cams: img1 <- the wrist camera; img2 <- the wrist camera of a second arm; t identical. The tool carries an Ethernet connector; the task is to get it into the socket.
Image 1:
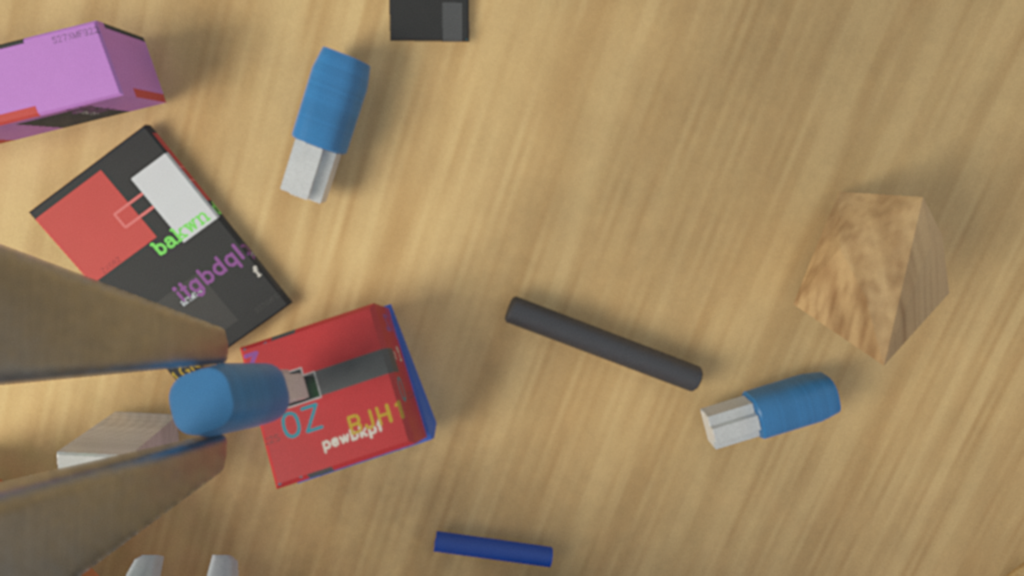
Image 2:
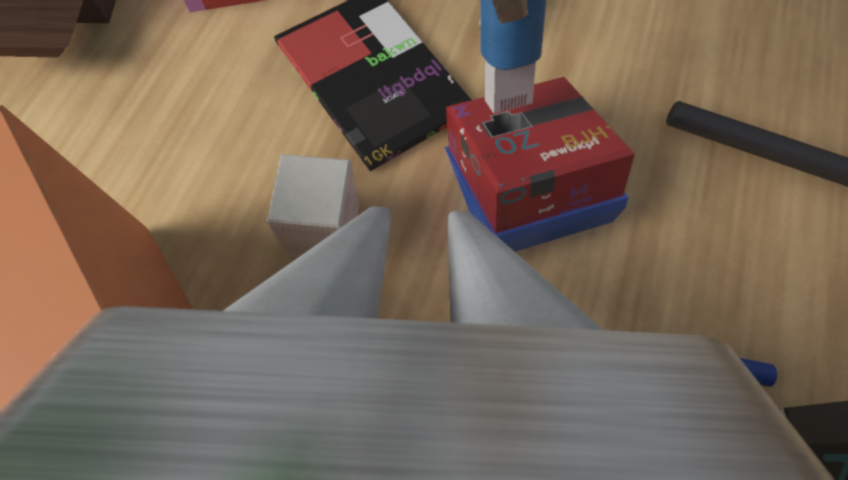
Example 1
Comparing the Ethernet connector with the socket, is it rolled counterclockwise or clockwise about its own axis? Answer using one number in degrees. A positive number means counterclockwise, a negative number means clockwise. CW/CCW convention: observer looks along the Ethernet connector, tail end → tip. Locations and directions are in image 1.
0.0
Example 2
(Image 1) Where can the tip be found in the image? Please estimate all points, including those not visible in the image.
(285, 392)
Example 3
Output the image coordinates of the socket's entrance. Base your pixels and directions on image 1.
(296, 391)
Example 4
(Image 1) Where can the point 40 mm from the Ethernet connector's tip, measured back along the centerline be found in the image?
(202, 401)
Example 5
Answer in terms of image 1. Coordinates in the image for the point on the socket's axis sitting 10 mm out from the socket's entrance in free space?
(281, 392)
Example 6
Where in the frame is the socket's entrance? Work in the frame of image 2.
(507, 124)
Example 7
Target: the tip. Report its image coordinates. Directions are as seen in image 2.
(508, 102)
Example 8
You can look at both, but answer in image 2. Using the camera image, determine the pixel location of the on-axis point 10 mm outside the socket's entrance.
(508, 95)
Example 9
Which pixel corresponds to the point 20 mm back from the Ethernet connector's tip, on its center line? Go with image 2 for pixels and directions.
(511, 36)
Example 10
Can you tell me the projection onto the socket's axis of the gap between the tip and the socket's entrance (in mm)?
7.7 mm
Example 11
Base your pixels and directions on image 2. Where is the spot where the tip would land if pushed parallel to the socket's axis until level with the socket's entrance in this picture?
(507, 124)
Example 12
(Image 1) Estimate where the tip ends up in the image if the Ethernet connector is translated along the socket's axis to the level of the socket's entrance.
(297, 390)
